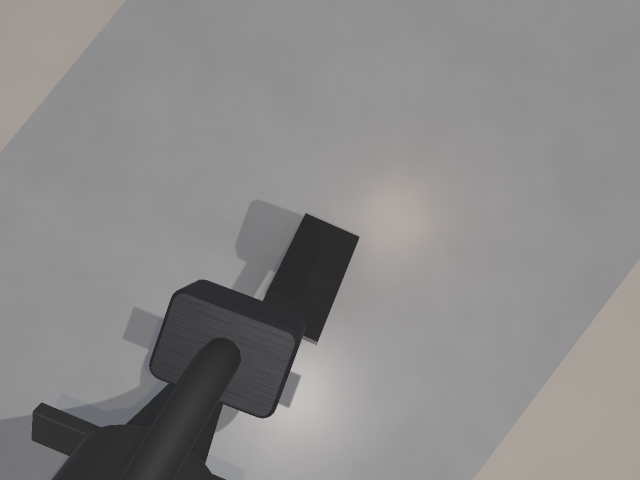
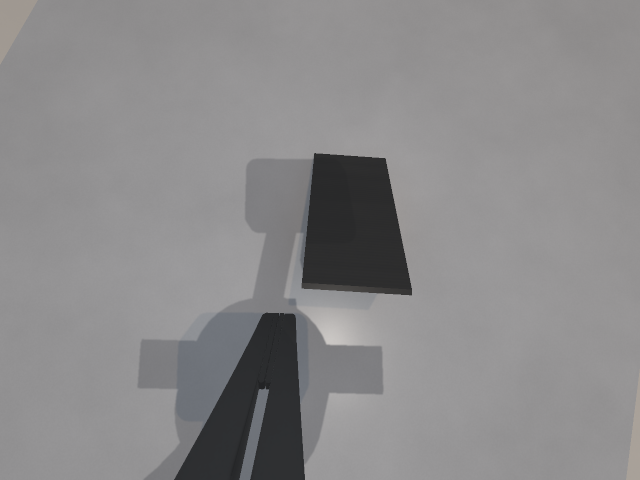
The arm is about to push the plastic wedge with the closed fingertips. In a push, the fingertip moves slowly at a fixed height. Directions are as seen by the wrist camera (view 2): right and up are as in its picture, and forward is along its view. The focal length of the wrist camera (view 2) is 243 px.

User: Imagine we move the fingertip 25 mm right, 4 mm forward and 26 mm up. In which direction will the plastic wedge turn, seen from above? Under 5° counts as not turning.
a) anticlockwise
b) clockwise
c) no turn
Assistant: c

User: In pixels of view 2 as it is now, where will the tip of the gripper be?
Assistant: (335, 256)
